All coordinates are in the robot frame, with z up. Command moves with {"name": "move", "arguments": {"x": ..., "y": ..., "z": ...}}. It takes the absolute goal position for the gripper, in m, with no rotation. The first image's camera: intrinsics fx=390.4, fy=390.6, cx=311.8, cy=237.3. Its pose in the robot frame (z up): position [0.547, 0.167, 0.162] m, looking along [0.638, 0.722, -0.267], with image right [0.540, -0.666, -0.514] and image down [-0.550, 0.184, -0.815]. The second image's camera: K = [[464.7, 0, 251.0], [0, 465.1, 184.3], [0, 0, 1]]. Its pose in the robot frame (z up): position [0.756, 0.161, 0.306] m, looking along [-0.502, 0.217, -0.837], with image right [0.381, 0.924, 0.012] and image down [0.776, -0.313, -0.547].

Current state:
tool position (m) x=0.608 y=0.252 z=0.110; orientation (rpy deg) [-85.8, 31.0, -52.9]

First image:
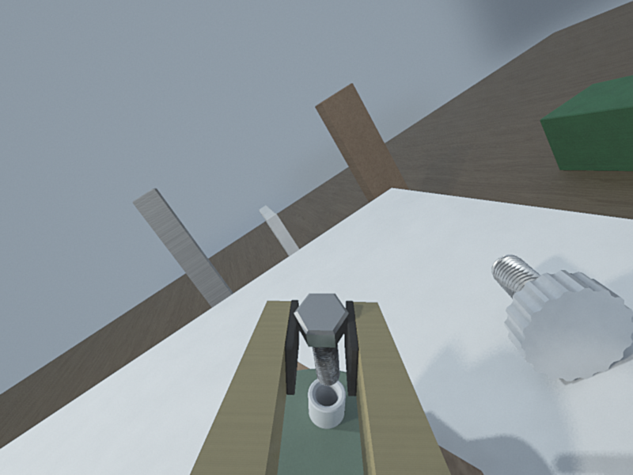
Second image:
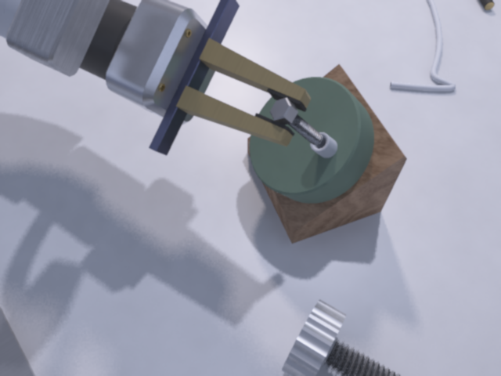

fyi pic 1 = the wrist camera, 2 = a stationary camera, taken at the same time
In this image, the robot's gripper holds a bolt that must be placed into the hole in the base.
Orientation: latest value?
[-85.8, 31.0, -52.9]
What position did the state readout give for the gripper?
x=0.608 y=0.252 z=0.110
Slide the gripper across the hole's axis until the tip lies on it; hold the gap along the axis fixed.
{"name": "move", "arguments": {"x": 0.606, "y": 0.251, "z": 0.109}}
